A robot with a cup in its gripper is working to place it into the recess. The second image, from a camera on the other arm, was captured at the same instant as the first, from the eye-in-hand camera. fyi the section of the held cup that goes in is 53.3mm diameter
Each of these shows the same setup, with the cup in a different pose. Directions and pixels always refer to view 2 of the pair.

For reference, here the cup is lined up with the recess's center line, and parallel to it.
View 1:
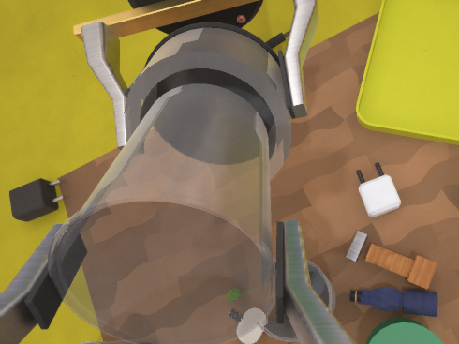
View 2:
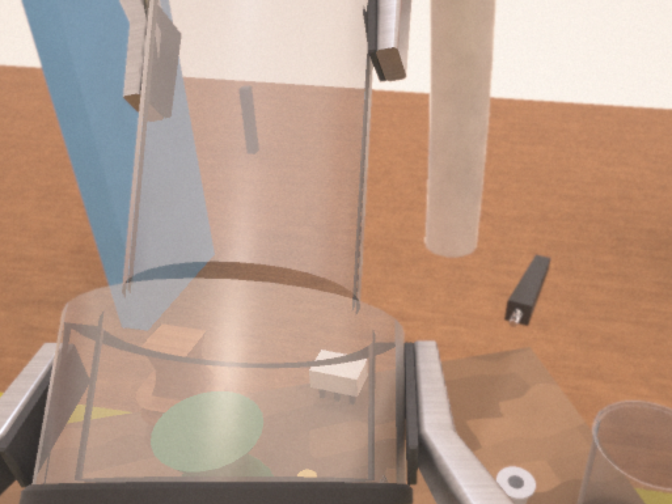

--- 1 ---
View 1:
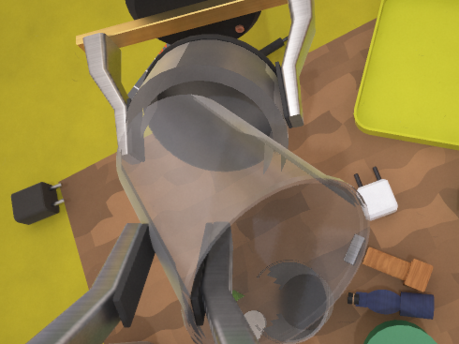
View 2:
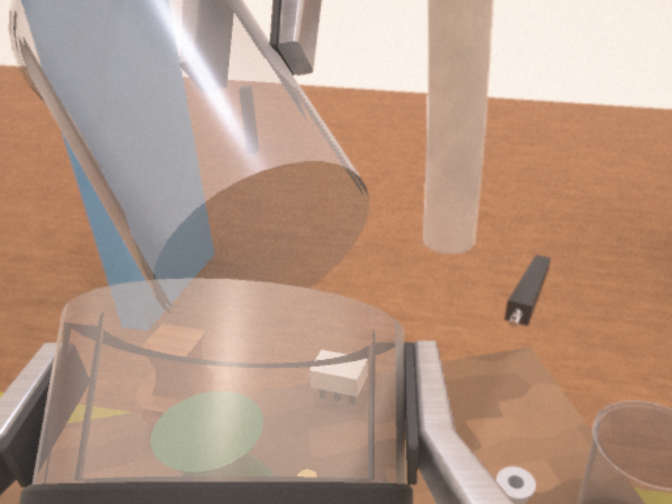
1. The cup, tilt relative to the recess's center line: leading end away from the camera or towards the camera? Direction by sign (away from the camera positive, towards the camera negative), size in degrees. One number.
-14.8
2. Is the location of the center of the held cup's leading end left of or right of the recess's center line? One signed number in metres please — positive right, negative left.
0.0045
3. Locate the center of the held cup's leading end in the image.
(269,250)
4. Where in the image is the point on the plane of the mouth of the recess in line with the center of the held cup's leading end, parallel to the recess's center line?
(265,327)
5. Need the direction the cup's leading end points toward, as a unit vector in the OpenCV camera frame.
[0.53, 0.77, -0.36]

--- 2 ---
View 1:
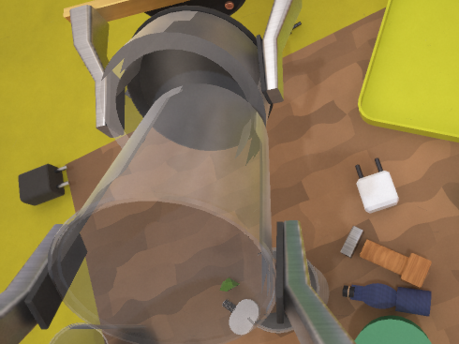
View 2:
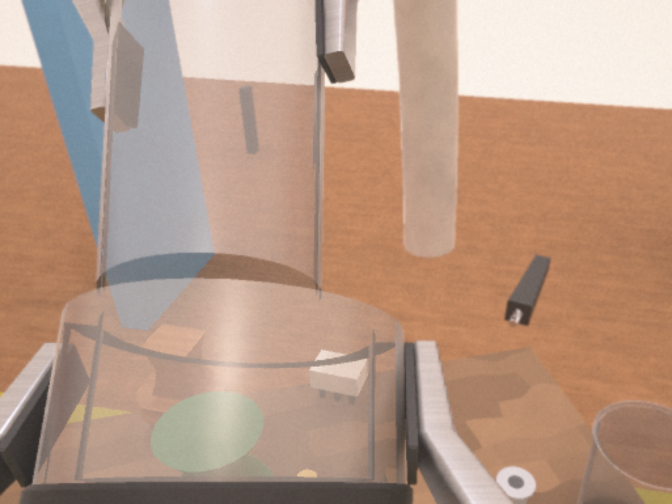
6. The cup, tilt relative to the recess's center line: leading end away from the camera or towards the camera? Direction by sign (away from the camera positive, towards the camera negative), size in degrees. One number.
-1.6
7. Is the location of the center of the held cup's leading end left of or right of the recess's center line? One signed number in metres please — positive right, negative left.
-0.0075
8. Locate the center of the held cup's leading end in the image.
(214,296)
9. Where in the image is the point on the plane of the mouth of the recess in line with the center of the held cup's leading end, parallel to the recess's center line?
(210,344)
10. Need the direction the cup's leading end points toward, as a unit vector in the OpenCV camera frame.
[0.07, 0.95, -0.32]
